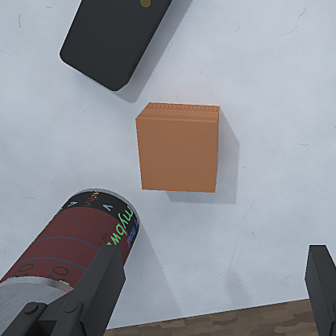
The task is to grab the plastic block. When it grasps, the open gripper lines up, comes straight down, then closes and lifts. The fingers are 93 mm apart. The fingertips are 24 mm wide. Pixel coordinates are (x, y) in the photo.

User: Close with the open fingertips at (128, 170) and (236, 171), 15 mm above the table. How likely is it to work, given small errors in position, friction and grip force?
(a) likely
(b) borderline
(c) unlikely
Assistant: a
